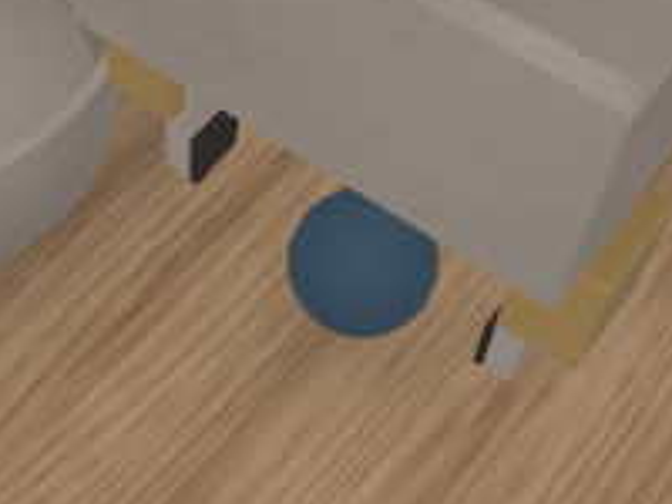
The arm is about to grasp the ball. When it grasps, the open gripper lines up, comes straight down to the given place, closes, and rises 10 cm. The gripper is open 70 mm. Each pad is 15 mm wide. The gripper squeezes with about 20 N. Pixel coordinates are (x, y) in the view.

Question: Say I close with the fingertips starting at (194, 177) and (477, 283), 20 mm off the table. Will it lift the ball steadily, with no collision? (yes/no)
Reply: yes
